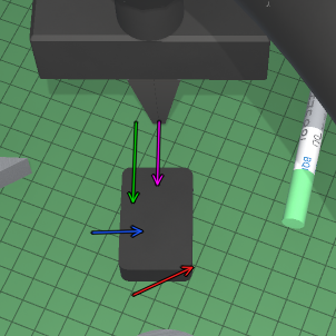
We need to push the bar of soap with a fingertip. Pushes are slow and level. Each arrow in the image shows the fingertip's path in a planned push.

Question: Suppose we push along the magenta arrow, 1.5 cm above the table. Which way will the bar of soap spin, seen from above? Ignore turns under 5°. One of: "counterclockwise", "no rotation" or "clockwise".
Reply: no rotation
